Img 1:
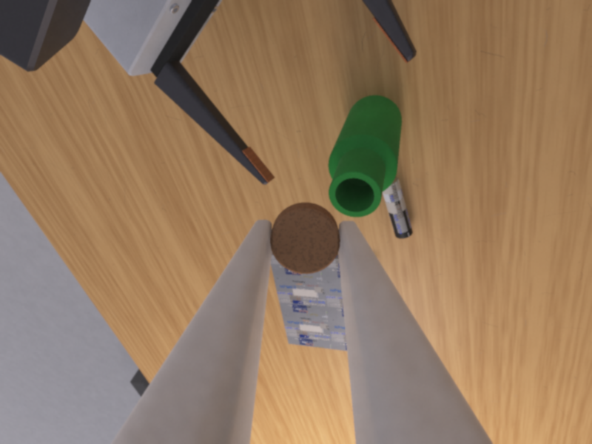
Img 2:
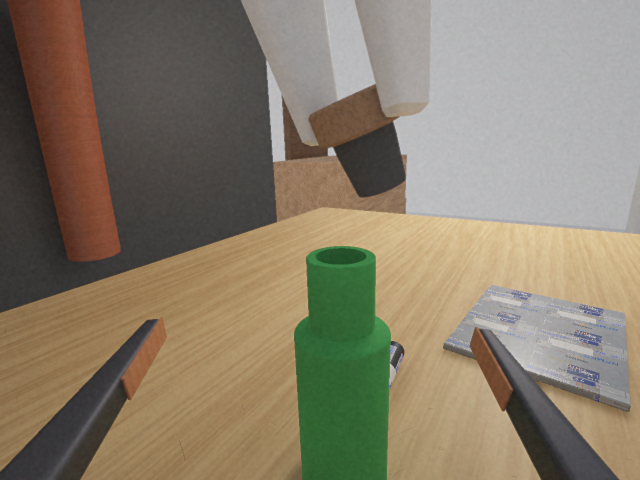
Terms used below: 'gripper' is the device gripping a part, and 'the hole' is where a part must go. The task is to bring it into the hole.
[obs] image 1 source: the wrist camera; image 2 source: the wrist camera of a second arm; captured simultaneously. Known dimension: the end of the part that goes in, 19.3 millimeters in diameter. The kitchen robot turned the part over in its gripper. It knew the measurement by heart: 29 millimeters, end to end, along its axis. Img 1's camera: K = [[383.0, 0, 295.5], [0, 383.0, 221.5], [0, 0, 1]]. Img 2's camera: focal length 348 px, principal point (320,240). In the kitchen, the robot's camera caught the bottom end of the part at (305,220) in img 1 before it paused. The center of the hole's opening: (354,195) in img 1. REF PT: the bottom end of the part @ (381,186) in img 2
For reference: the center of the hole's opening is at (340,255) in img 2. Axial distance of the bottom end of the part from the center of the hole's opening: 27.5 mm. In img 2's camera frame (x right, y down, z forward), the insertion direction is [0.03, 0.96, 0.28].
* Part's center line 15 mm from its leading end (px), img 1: (305,231)
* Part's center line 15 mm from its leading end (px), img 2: (365,142)
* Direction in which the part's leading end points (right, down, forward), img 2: [0.39, 0.87, 0.29]
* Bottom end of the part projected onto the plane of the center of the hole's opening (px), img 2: (380,267)
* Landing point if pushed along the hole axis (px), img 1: (318,190)
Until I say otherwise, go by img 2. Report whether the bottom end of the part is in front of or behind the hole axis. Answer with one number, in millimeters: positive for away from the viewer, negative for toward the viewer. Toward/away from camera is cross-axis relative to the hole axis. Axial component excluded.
-12.1
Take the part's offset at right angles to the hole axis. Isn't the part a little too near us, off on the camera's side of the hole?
Yes
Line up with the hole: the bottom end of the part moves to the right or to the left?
Left
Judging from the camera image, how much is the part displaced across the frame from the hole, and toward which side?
14.2 mm toward the right
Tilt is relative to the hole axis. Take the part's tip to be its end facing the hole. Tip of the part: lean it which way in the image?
Left
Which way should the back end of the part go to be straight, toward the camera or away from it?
Away from the camera, by 5°.
